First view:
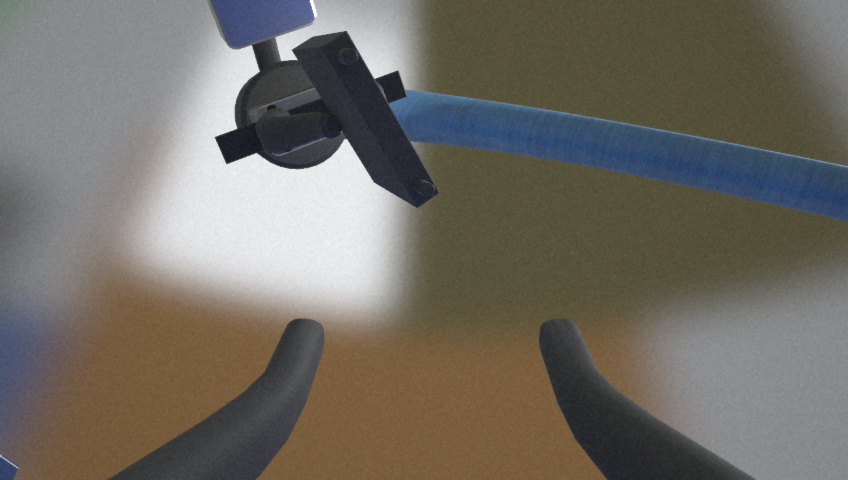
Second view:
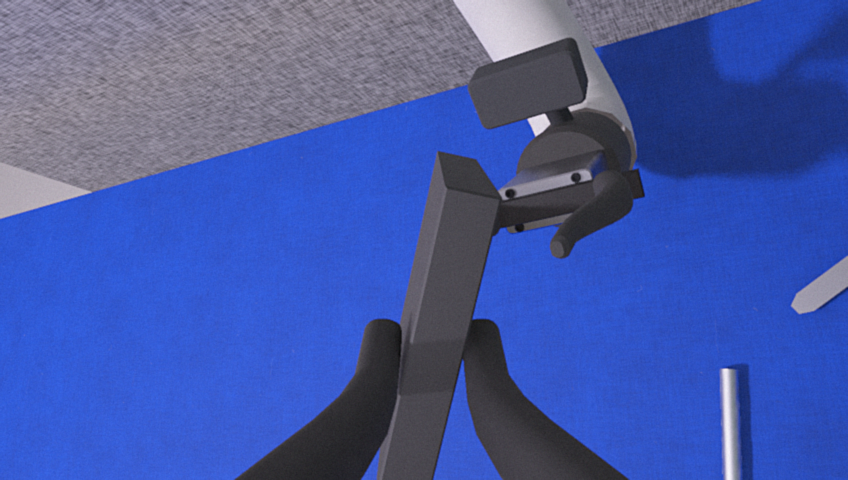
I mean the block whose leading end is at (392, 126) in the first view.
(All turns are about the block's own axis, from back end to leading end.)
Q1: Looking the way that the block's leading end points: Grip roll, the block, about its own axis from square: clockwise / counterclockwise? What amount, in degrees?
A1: 12 degrees clockwise

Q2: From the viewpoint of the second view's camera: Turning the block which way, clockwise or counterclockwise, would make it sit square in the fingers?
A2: Counterclockwise

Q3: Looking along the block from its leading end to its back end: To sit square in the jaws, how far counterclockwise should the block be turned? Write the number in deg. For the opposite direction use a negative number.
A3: -12
